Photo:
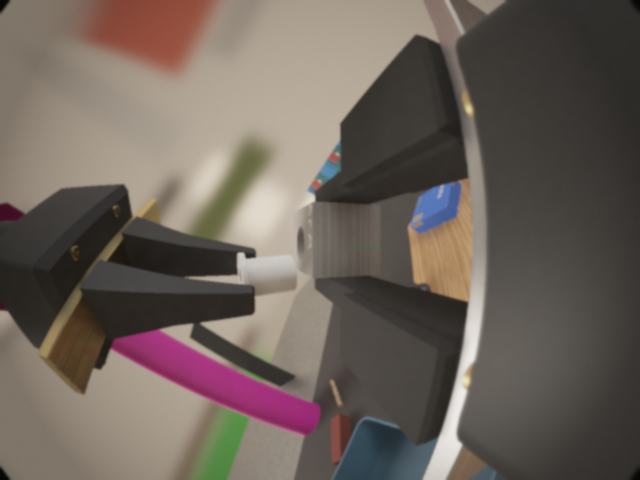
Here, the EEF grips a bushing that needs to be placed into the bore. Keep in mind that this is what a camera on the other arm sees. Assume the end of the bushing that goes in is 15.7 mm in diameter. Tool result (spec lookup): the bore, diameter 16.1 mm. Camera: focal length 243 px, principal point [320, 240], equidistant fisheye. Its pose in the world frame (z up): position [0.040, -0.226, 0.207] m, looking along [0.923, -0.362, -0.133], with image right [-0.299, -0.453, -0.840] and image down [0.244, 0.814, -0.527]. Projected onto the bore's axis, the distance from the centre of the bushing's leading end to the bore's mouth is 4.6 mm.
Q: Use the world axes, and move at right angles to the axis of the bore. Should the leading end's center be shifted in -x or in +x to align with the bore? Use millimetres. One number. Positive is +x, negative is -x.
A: -1
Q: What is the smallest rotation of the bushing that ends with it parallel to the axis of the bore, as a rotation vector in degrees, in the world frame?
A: [6, 6, -4]
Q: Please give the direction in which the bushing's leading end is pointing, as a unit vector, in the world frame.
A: [0.09, -0.63, -0.77]
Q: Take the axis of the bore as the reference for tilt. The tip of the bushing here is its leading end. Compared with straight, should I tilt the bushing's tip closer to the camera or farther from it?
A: Closer to the camera.
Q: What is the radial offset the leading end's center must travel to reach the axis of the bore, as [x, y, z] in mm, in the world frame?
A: [-1.1, -10.5, 6.7]
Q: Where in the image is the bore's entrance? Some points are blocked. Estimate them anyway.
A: [300, 244]
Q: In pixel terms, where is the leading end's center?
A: [290, 272]
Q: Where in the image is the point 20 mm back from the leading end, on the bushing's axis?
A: [245, 278]
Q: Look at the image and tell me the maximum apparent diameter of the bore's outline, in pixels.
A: 36 px
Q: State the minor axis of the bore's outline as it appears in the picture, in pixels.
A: 8 px
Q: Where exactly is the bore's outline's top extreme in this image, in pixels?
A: [300, 226]
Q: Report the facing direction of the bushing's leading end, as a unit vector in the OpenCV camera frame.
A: [0.91, -0.08, 0.42]
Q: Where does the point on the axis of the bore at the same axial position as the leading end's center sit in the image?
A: [290, 244]
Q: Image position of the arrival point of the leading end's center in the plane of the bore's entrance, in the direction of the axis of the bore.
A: [301, 272]
